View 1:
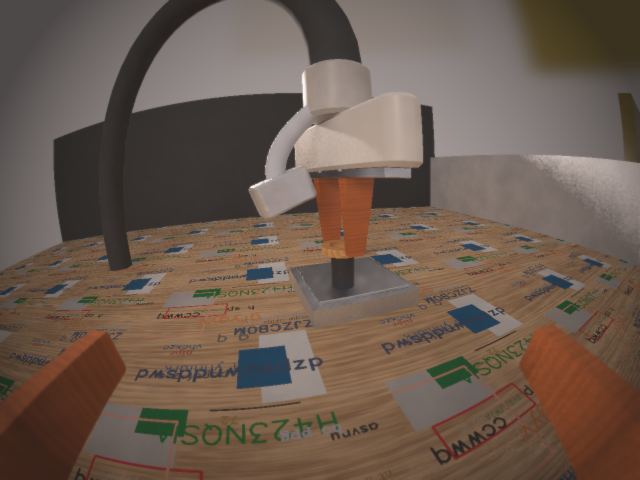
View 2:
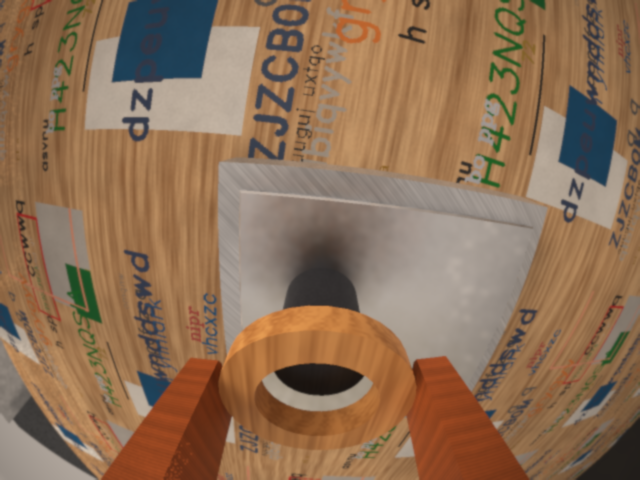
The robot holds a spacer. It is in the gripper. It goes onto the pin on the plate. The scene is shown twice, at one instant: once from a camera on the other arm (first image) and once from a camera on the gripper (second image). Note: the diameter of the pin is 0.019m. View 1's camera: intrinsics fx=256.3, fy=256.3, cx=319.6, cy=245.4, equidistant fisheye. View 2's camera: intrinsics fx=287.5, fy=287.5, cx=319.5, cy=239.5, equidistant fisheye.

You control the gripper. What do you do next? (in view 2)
It's lined up and straight, so slide it straight on.
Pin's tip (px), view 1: (342, 256)
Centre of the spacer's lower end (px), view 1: (342, 252)
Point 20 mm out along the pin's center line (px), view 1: (342, 231)
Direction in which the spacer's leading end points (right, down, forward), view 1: [0.04, 0.96, 0.26]
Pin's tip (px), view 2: (320, 366)
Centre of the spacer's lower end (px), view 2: (317, 379)
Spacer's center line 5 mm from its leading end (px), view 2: (317, 399)
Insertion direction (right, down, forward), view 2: [0.01, -0.35, 0.94]
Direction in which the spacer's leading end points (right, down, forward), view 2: [0.01, -0.35, 0.94]
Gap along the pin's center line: 3.8 mm
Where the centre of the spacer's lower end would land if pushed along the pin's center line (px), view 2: (318, 365)
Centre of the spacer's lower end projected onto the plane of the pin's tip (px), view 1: (342, 256)
